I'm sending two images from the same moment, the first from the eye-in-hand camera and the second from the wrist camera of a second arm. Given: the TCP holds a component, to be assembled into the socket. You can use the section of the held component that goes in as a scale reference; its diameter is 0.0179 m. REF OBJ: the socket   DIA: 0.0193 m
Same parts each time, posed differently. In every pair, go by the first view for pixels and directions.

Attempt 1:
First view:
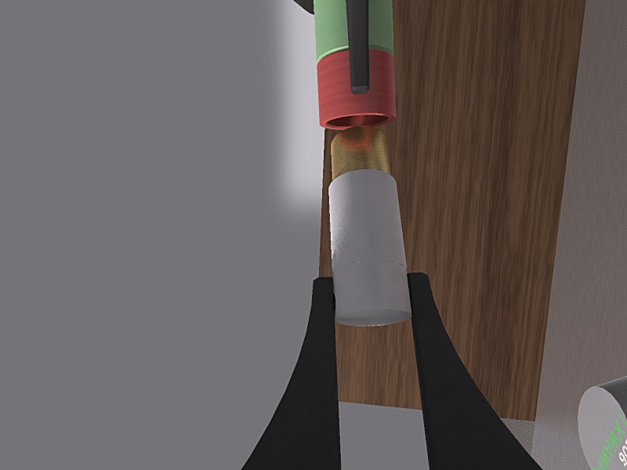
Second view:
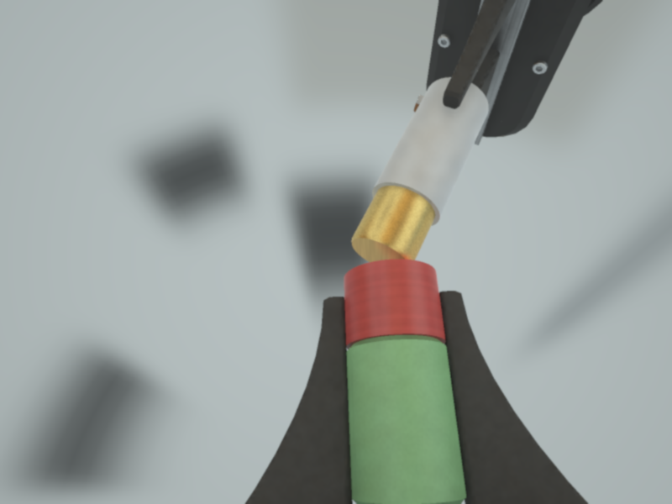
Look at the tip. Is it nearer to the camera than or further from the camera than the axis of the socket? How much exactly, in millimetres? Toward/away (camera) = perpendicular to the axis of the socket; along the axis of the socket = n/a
2.1 mm further

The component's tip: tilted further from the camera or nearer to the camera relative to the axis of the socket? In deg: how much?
29° further

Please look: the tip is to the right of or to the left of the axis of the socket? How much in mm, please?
0.0 mm

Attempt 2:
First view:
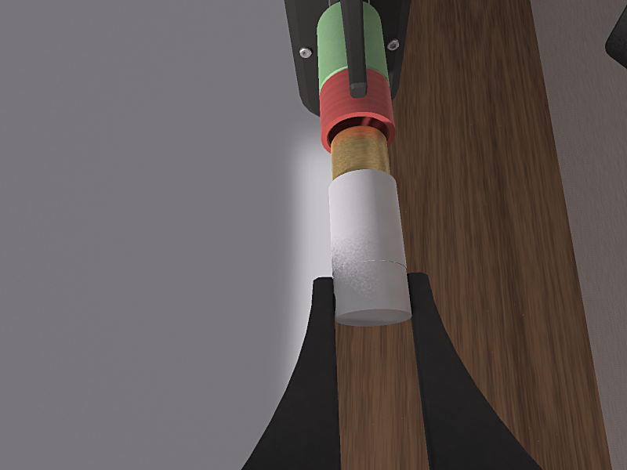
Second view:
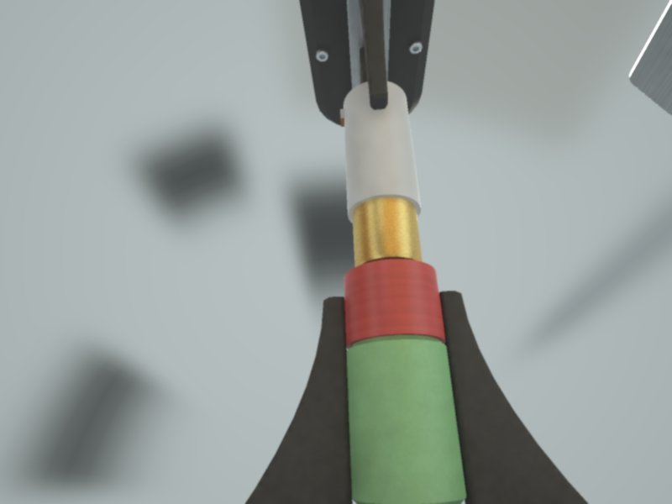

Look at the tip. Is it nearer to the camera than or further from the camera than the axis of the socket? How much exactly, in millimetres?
0.0 mm

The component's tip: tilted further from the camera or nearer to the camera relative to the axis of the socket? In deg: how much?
0°

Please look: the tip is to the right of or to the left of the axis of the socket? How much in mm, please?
0.0 mm

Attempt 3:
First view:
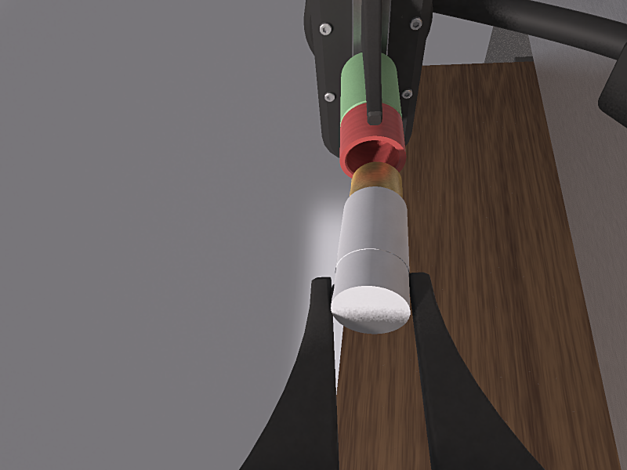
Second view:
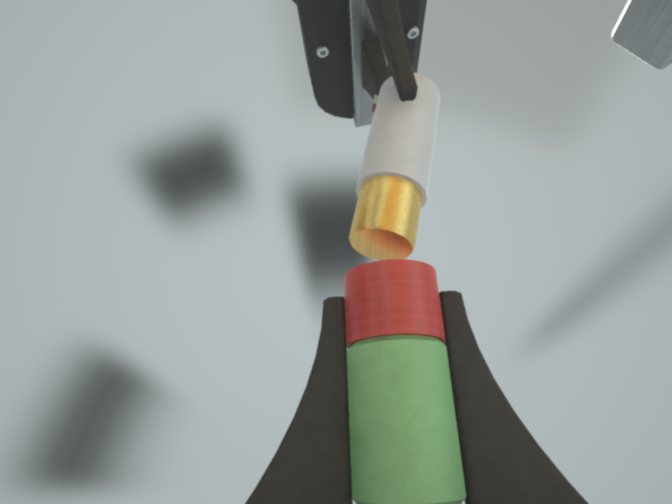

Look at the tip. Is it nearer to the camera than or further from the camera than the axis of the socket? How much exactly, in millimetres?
1.7 mm further

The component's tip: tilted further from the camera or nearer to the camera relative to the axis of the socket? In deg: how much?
14° further

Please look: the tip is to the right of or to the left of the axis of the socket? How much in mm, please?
1.0 mm right
